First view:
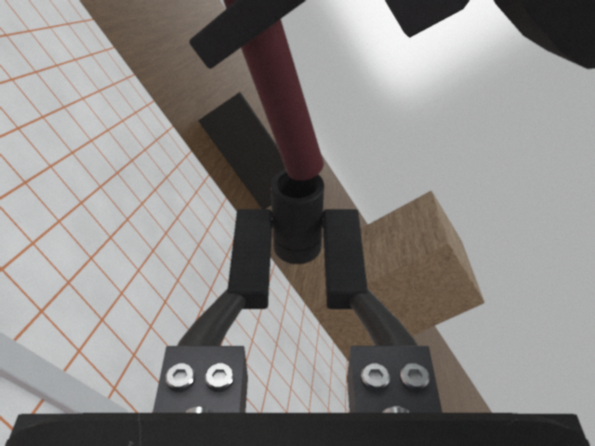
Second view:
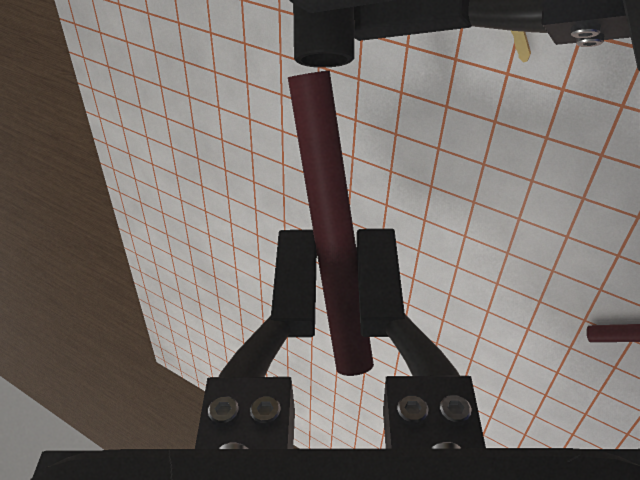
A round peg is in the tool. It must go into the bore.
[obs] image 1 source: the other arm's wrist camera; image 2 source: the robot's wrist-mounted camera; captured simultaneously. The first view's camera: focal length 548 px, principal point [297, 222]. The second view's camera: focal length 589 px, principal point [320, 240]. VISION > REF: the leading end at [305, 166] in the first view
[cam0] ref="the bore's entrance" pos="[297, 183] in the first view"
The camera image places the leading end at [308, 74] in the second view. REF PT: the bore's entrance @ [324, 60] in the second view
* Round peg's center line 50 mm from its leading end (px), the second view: [339, 269]
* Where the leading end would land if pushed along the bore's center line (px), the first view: [305, 175]
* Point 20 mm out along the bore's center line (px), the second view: [325, 142]
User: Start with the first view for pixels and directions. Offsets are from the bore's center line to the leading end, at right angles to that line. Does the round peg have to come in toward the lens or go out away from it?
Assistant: in
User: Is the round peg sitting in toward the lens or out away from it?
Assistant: out
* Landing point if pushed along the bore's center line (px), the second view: [308, 60]
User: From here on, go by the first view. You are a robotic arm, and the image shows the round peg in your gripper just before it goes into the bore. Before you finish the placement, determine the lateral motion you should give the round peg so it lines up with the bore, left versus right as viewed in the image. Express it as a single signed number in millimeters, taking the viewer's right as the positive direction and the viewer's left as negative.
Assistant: -2.1 mm
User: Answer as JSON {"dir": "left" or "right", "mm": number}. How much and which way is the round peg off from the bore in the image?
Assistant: {"dir": "right", "mm": 2.1}
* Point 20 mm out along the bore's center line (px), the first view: [297, 124]
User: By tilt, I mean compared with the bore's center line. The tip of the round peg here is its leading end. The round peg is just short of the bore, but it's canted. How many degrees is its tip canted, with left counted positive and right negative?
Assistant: -15°
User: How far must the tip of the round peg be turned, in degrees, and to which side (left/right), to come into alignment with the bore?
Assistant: 15 degrees, left
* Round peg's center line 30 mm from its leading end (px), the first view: [274, 73]
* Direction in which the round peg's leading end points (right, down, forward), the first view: [0.25, 0.65, 0.72]
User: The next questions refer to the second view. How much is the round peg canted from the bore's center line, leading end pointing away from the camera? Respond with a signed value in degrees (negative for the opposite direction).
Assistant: -12
